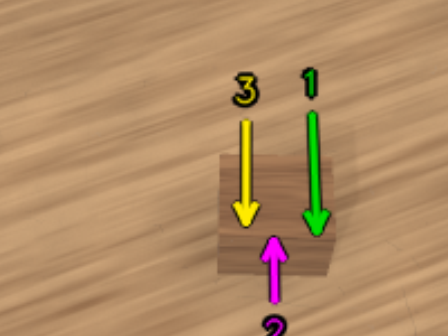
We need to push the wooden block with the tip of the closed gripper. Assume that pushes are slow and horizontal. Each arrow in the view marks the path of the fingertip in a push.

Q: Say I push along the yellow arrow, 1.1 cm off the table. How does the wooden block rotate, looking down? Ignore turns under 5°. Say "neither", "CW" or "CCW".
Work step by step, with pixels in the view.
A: The push goes from [246, 122] to [246, 222].
In the view, it goes mostly down.
The center of mass is at [273, 215]. Projected to the push's height, it's at [272, 225].
The push's line passes left of the center of mass.
Pushing down, left of the center of mass, turns it counterclockwise.
Answer: CCW
